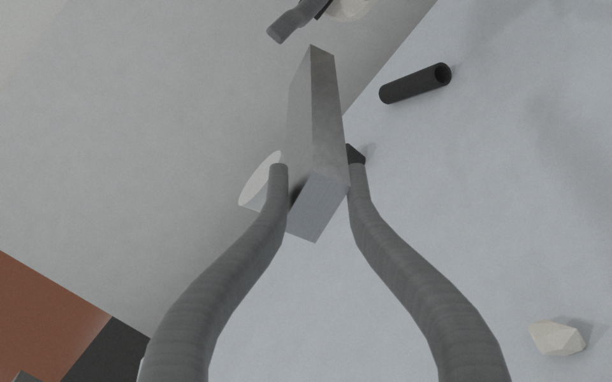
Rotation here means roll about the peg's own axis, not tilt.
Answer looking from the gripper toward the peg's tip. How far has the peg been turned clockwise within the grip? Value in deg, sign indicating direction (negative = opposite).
26.1
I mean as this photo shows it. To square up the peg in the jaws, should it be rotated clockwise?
No
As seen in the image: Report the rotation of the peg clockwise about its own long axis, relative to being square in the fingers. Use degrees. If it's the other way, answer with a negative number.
26.1
